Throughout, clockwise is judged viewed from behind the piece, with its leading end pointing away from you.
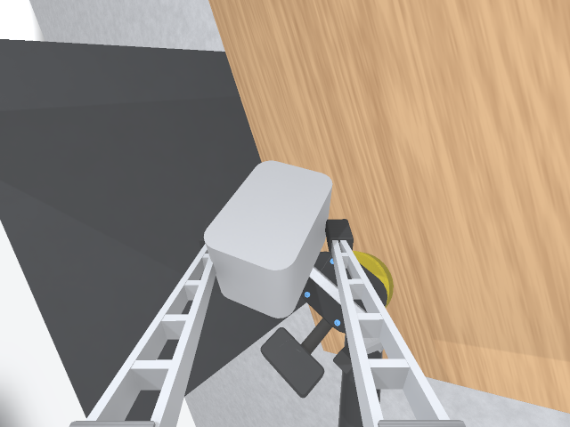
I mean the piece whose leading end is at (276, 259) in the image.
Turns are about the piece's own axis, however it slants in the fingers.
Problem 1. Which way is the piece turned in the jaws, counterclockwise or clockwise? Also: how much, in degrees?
Clockwise, 23.8°
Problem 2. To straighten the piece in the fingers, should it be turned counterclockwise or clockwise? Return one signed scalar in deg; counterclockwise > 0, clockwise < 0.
23.8
